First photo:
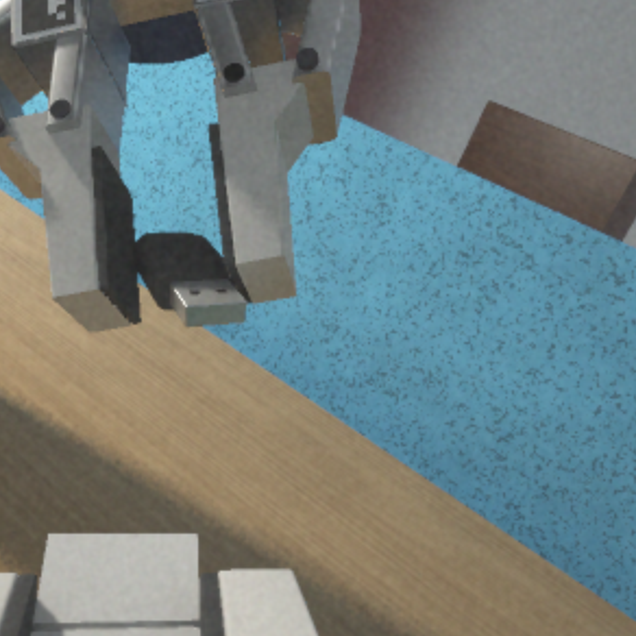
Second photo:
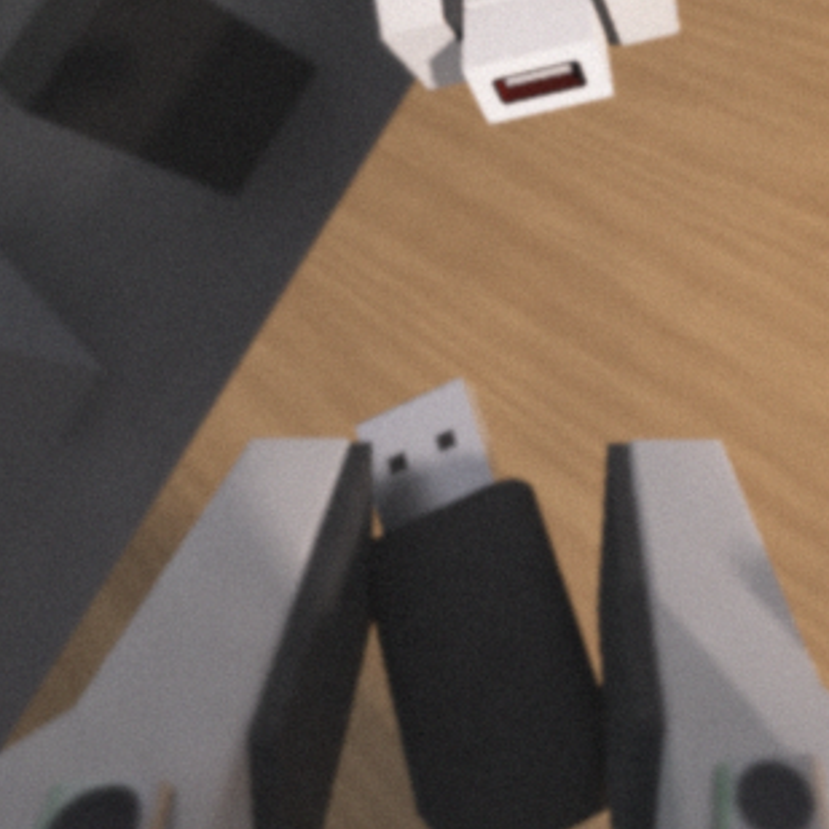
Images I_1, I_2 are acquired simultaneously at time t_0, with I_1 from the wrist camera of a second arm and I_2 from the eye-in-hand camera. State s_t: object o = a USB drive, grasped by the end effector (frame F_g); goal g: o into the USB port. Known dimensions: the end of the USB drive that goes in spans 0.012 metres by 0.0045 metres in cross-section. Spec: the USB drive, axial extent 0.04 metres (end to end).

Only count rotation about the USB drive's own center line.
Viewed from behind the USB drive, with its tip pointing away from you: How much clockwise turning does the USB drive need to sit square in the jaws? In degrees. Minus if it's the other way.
+17
